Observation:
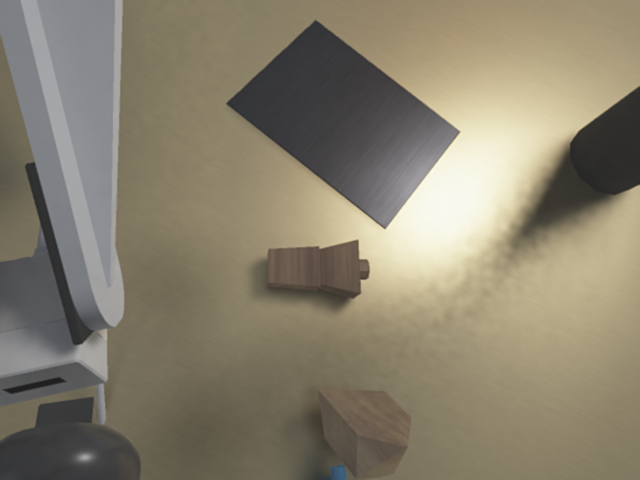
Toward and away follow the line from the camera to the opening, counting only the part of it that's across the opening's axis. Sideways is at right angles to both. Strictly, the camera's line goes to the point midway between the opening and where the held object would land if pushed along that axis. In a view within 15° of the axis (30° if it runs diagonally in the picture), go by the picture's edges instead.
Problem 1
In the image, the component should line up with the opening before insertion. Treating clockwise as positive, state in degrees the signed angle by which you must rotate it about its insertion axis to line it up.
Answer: -7.7°

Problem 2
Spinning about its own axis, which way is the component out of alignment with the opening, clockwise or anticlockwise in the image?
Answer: It's out clockwise.

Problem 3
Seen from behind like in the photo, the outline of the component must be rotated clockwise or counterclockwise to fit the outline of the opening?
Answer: counterclockwise

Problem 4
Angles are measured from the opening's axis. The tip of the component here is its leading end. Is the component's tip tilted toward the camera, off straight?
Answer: No.

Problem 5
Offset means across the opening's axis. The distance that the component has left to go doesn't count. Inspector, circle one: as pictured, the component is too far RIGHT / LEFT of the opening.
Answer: Right

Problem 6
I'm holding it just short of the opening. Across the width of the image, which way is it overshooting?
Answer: To the right.

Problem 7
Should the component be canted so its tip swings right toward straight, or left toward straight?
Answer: Left

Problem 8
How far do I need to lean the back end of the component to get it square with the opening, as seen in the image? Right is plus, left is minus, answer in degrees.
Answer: 4.9°
